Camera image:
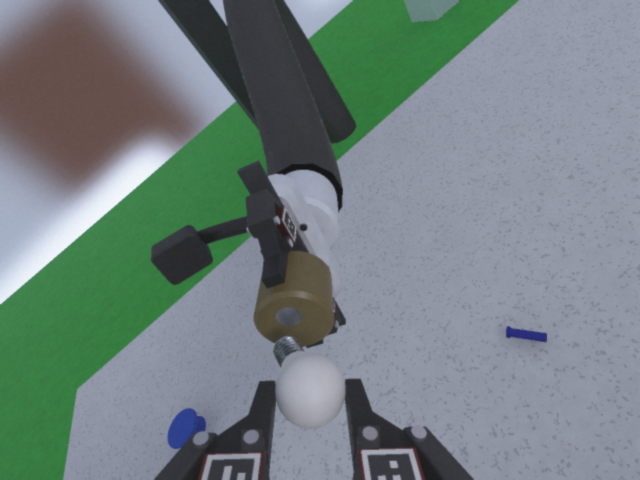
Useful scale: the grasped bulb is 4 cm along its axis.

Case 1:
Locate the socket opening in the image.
[288, 316]
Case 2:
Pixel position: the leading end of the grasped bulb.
[285, 347]
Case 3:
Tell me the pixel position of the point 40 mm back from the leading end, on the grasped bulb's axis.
[325, 414]
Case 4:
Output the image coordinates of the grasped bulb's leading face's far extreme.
[285, 357]
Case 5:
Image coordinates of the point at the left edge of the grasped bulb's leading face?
[272, 349]
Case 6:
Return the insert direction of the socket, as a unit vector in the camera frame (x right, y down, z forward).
[-0.01, -0.56, 0.83]
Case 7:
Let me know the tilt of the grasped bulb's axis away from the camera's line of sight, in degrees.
41 deg
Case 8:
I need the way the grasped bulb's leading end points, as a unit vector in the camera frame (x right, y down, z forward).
[-0.42, -0.33, 0.85]
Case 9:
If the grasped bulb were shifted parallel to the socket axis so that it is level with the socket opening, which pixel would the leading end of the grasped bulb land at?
[288, 314]
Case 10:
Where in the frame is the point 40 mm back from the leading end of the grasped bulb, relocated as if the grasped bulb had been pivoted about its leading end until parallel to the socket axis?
[277, 440]
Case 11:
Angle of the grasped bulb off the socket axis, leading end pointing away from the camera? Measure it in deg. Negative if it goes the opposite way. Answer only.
16
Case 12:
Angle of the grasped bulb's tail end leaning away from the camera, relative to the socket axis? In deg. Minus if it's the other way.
-16
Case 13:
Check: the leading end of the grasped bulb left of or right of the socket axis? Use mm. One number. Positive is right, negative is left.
0
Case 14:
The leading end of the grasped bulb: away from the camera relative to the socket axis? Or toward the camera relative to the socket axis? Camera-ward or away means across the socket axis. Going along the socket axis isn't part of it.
Toward
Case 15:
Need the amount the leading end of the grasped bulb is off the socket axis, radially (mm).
2 mm
